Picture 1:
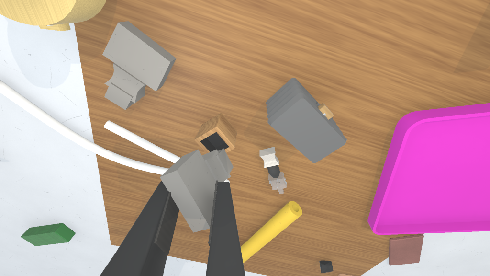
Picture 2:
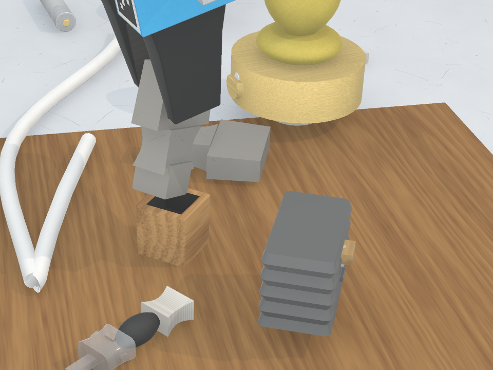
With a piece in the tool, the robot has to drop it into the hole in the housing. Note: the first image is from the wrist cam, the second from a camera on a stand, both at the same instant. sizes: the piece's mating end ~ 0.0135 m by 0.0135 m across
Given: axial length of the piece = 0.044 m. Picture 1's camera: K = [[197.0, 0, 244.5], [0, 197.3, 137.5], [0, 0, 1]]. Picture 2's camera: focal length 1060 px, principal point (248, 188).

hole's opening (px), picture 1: (214, 144)
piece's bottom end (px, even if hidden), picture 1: (220, 160)
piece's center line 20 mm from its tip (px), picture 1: (207, 175)
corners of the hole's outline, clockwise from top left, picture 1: (199, 141), (216, 131), (229, 146), (213, 155)
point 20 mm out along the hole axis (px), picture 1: (208, 164)
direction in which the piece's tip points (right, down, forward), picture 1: [0.22, -0.30, 0.93]
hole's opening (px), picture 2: (173, 200)
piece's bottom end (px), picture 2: (159, 191)
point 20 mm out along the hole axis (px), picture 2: (173, 149)
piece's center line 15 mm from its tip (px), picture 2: (166, 148)
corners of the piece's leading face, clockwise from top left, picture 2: (133, 189), (154, 184), (185, 194), (165, 199)
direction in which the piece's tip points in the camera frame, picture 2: [-0.18, 0.95, 0.24]
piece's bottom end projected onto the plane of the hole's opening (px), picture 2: (159, 211)
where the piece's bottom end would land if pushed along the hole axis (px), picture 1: (221, 153)

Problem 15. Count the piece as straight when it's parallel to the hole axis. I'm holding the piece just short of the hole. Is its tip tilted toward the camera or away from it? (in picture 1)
Away from the camera.

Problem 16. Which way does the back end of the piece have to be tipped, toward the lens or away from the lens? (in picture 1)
Away from the lens

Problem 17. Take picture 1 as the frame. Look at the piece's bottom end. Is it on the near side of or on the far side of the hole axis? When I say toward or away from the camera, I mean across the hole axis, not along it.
far side

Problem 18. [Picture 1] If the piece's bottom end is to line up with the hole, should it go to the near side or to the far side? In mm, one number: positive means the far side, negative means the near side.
-5.9

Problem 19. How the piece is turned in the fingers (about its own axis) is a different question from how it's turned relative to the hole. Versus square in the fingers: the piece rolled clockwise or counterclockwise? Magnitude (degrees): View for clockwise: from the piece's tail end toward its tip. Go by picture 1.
27 degrees counterclockwise

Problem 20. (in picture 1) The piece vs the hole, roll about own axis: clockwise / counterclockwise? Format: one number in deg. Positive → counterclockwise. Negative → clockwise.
-5

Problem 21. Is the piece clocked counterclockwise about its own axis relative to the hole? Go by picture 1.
no
